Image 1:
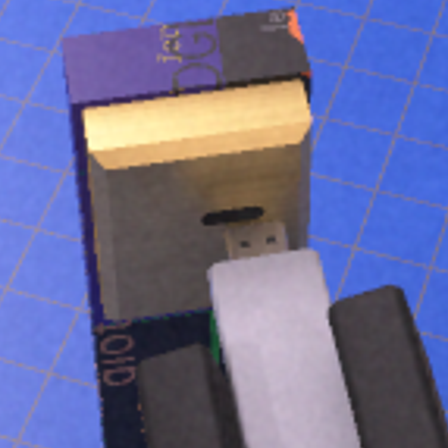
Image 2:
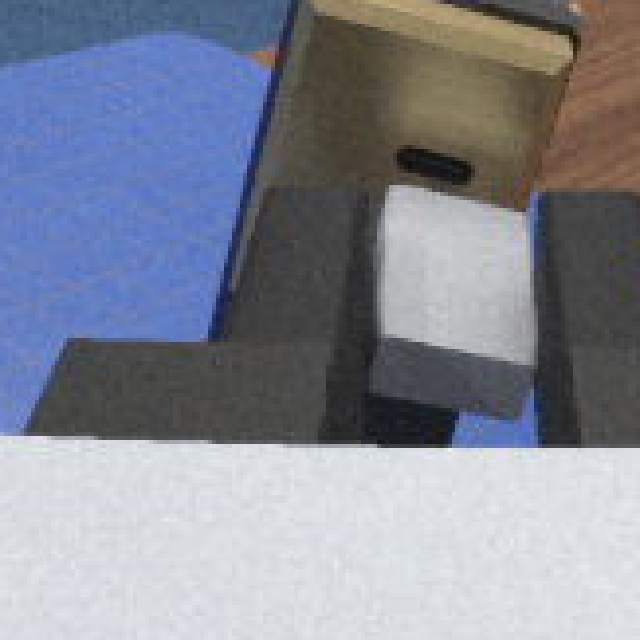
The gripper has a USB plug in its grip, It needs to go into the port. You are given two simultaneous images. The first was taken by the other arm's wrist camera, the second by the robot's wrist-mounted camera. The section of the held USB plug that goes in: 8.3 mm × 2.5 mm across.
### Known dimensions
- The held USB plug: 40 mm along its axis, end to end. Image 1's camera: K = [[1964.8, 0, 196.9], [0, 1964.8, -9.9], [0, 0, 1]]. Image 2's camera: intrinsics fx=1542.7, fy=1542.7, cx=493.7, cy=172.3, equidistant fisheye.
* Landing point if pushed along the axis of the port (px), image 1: (253, 226)
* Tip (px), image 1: (253, 228)
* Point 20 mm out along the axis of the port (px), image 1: (259, 335)
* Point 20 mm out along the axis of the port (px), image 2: (431, 242)
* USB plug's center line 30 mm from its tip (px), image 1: (296, 412)

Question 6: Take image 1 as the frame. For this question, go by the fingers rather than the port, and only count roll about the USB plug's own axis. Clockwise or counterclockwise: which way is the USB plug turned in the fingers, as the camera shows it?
clockwise

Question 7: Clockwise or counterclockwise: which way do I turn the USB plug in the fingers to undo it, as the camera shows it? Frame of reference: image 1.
counterclockwise
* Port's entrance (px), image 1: (232, 215)
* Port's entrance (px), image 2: (434, 165)
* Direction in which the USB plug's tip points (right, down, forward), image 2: [-0.02, -0.37, 0.93]
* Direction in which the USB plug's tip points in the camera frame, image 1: [-0.16, -0.70, 0.70]

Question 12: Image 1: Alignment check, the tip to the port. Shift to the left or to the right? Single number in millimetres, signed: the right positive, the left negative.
-2

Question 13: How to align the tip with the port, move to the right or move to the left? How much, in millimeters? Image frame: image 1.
Left, 2 mm
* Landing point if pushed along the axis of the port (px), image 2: (453, 195)

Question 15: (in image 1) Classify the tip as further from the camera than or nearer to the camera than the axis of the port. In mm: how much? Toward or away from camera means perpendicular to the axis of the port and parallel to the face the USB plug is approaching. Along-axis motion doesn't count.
Further, 3 mm

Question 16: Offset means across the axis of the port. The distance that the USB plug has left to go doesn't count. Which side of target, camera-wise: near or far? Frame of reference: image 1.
Far.
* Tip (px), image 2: (453, 197)
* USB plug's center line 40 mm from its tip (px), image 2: (450, 378)
